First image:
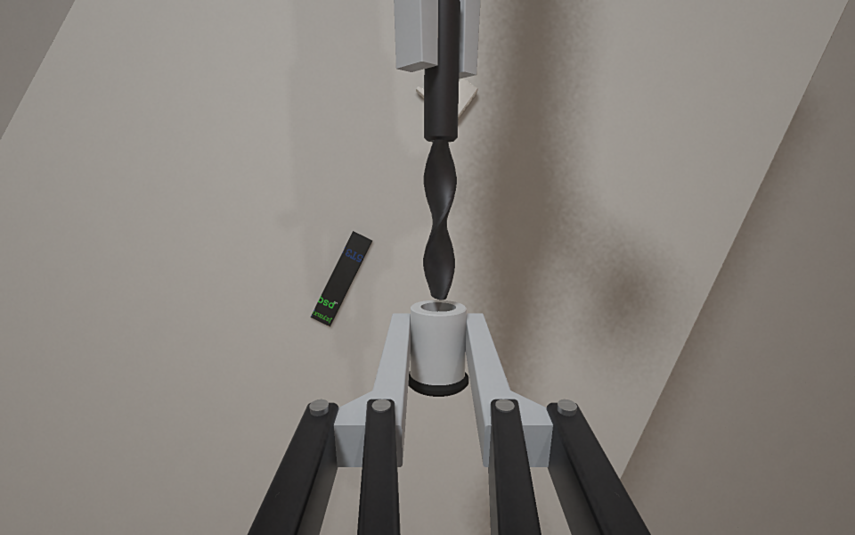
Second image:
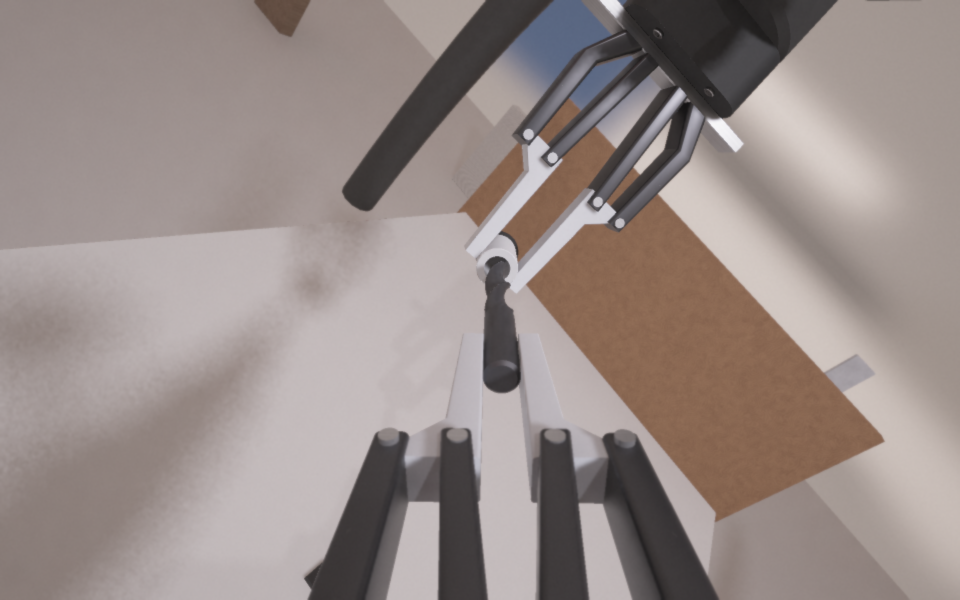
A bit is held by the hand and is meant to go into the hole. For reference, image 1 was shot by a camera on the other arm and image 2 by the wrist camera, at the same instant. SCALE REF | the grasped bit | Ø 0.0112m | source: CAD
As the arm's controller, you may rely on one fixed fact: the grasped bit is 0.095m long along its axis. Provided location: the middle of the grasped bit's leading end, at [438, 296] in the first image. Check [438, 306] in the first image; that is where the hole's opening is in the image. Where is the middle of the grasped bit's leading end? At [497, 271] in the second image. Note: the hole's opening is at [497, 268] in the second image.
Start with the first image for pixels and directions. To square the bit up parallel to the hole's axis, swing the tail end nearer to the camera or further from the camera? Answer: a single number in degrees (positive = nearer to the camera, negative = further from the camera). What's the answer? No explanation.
0
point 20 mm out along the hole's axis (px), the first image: [439, 250]
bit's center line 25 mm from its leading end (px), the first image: [439, 224]
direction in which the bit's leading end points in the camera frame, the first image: [-0.01, 0.98, 0.18]
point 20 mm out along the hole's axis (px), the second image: [497, 283]
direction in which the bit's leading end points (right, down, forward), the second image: [0.02, -0.38, 0.93]
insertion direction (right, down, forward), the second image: [0.02, -0.38, 0.93]
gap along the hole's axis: 3.9 mm
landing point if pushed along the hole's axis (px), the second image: [497, 268]
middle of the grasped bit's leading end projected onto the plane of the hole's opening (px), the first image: [438, 306]
